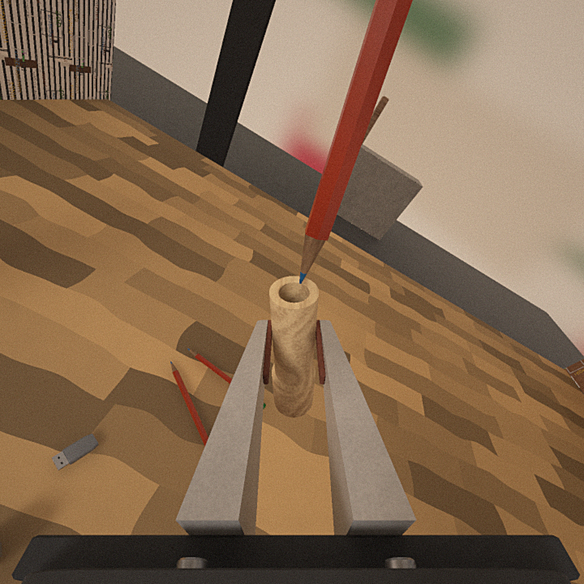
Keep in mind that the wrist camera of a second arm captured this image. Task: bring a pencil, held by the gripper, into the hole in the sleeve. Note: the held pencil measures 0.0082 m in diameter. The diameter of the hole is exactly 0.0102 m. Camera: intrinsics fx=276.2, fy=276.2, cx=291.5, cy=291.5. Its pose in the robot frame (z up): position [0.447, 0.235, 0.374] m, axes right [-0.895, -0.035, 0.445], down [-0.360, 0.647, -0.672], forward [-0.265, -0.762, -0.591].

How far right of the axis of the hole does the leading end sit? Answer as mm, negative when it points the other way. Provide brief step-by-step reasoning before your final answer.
Leading end at (300, 283), hole at (294, 291)
Gap along the axis ≈ 0.3 mm
Pushed straight in, it lands at (300, 283)
Its miss has a component of 6.0 px right
Scale that way ≈ 2.98 px/mm
Offset = 6.0 / 2.98 = 2.0 mm
Answer: 2.0
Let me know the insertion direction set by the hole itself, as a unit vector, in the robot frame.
[-0.45, -0.02, -0.89]
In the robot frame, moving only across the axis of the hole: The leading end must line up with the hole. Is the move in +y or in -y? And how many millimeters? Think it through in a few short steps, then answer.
Move right ≈ -2.0 mm, along [-0.89, -0.01, 0.45]
Move away from the camera ≈ -3.9 mm, along [0.02, -1.00, 0.01]
y: -2.0 × -0.01 + -3.9 × -1.0 = 3.9 mm
Answer: +y, 3.9 mm
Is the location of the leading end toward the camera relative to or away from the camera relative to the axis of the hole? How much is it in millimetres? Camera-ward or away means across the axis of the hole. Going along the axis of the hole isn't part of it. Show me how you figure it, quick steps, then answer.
Leading end at (300, 283), hole at (294, 291)
Gap along the axis ≈ 0.3 mm
Pushed straight in, it lands at (300, 283)
Its miss has a component of 7.6 px away from the camera
Scale that way ≈ 1.94 px/mm
Offset = 7.6 / 1.94 = 3.9 mm
Answer: away, 3.9 mm
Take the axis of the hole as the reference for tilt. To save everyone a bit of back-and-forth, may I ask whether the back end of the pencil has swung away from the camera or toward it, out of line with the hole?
Away
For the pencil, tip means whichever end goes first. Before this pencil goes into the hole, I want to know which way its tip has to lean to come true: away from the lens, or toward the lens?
Away from the lens
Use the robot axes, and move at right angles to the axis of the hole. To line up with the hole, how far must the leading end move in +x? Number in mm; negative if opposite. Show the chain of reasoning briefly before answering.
Move right ≈ -2.0 mm, along [-0.89, -0.01, 0.45]
Move away from the camera ≈ -3.9 mm, along [0.02, -1.00, 0.01]
x: -2.0 × -0.89 + -3.9 × 0.02 = 1.7 mm
Answer: 1.7
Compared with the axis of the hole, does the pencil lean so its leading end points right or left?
left
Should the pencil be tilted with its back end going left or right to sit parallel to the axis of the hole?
left
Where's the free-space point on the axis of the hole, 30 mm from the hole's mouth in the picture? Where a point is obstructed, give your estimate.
(294, 204)
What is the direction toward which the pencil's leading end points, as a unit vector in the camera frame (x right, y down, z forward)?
[-0.27, 0.85, 0.46]
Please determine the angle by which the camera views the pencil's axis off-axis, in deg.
65°
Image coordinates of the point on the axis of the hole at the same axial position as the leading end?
(294, 290)
